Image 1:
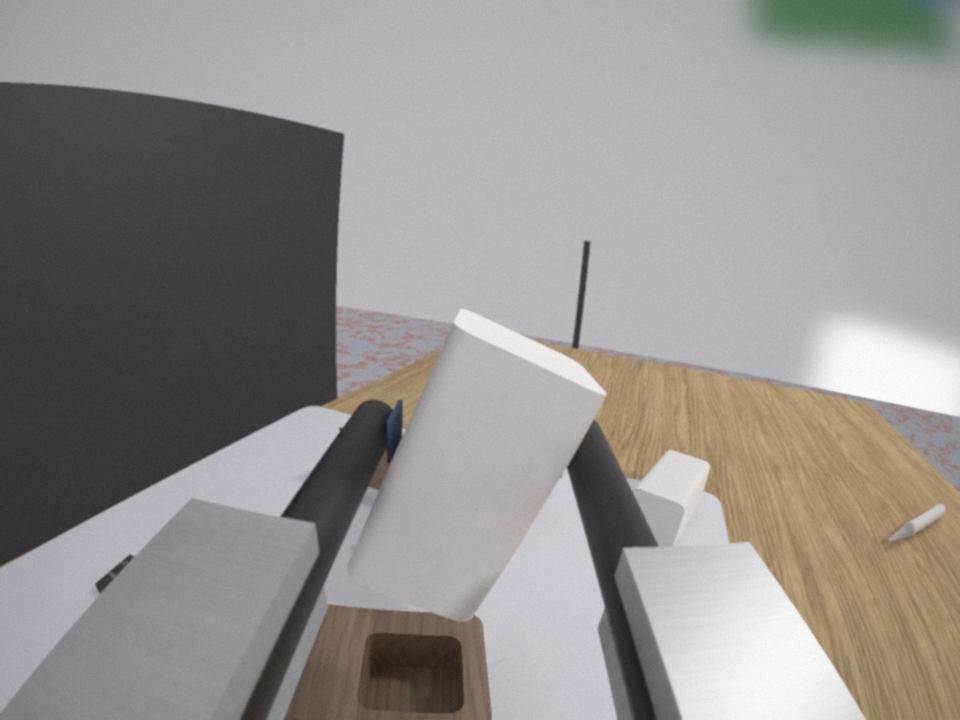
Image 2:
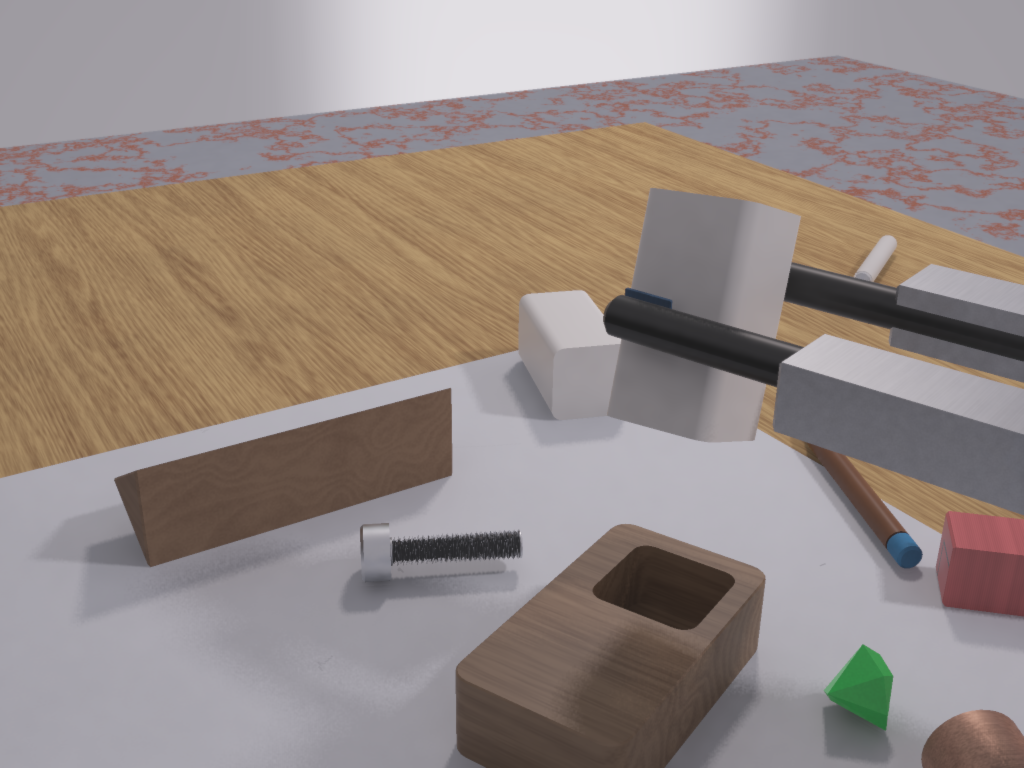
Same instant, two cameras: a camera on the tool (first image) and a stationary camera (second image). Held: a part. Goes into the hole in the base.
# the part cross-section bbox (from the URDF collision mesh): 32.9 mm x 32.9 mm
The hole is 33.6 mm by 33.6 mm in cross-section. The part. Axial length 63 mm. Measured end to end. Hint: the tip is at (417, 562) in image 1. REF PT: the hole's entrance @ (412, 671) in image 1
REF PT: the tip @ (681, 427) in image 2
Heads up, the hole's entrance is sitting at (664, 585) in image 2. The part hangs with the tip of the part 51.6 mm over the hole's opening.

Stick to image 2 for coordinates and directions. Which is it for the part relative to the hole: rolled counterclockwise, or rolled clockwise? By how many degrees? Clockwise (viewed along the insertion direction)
5° clockwise

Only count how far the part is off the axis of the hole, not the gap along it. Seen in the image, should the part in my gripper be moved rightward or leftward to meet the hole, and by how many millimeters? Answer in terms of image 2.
Leftward, 1.3 mm

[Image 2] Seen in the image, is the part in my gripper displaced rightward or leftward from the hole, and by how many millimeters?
Rightward, 1.3 mm

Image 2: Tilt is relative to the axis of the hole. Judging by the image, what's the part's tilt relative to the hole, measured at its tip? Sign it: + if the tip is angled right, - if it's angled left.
-7°

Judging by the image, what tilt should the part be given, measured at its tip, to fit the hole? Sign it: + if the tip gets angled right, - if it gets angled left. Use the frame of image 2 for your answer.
7°

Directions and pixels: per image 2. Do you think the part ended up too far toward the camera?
No

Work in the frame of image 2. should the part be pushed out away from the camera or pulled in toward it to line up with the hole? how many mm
pulled in toward the camera, 1.8 mm

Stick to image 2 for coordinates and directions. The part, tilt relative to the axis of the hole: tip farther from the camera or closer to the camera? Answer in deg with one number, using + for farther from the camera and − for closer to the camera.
-20

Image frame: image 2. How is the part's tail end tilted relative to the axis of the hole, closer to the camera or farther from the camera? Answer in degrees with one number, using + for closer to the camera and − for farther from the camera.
-20

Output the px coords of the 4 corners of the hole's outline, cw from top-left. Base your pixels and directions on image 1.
(367, 631), (461, 635), (465, 713), (355, 707)

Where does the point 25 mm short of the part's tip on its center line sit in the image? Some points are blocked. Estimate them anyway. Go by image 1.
(455, 488)

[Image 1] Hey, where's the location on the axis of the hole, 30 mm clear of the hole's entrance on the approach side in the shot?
(410, 614)

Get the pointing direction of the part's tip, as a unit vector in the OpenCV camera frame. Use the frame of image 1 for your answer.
[-0.42, 0.89, 0.19]

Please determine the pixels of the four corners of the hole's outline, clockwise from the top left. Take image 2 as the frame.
(585, 593), (641, 542), (740, 577), (690, 634)

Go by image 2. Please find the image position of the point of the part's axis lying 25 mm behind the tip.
(698, 338)

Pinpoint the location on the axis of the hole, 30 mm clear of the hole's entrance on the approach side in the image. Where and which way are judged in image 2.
(670, 497)

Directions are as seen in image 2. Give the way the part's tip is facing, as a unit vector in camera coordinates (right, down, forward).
[-0.18, 0.98, 0.11]

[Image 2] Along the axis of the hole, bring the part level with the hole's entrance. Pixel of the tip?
(668, 582)

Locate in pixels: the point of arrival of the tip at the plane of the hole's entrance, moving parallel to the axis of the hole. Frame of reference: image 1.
(418, 672)
